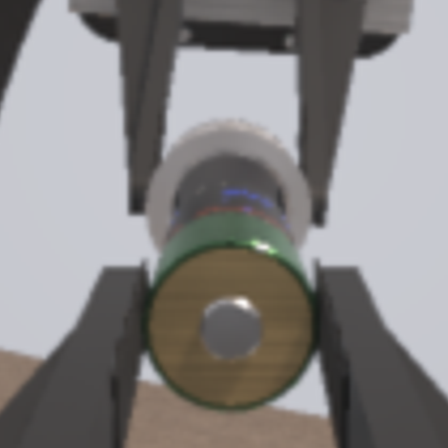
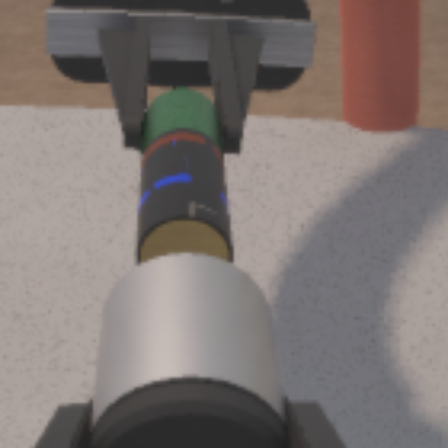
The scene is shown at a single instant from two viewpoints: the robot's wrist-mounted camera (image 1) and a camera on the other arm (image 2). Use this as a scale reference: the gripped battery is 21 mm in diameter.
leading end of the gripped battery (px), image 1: [228, 240]
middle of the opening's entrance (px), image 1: [228, 211]
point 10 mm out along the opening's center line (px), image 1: [228, 217]
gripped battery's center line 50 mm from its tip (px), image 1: [230, 295]
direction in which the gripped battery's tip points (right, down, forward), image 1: [-0.03, -0.04, 1.00]
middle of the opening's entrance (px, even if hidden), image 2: [186, 325]
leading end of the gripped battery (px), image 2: [184, 258]
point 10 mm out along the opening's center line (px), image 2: [185, 294]
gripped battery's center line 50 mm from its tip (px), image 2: [182, 154]
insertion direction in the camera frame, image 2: [0.05, 0.57, -0.82]
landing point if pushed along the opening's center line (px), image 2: [186, 333]
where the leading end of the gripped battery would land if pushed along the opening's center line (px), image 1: [228, 221]

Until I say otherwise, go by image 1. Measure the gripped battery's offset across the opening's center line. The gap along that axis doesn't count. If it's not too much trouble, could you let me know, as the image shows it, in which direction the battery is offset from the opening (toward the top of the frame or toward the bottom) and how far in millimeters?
Toward the bottom of the frame, 2.0 mm
